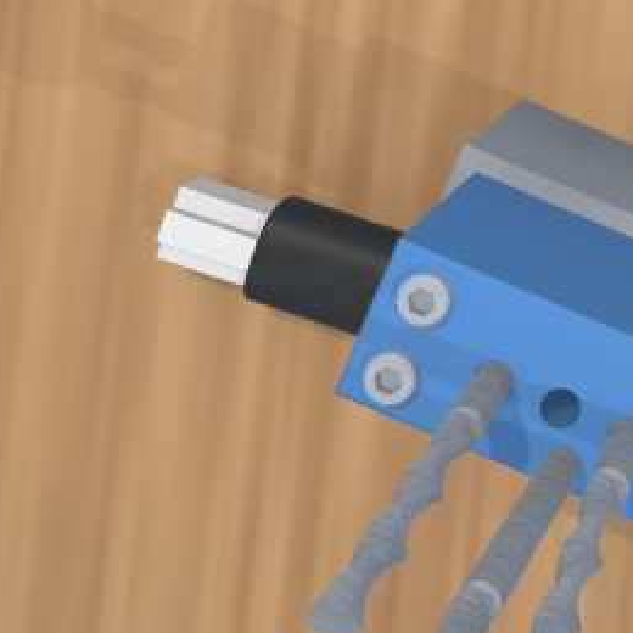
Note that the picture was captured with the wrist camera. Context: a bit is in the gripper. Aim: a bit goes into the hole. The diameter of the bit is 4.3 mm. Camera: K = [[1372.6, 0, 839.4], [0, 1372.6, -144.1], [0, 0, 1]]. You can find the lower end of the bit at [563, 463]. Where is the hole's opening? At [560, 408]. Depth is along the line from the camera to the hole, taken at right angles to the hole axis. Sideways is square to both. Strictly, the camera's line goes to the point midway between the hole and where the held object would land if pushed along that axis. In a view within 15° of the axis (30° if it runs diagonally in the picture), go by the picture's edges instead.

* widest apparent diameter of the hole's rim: 41 px
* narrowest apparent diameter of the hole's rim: 41 px
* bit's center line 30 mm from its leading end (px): [474, 610]
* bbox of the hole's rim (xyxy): [540, 388, 580, 429]
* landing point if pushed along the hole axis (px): [564, 462]
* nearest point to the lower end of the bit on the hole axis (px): [560, 409]

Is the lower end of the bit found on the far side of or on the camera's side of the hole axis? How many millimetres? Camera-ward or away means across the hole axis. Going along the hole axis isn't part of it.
far side, 5 mm

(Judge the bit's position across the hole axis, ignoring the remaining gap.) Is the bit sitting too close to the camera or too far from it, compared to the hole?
Too far

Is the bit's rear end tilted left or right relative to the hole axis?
left

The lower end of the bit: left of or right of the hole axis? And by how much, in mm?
right, 3 mm

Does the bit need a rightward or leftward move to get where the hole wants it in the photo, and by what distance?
Leftward, 3 mm
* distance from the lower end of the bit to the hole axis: 6 mm
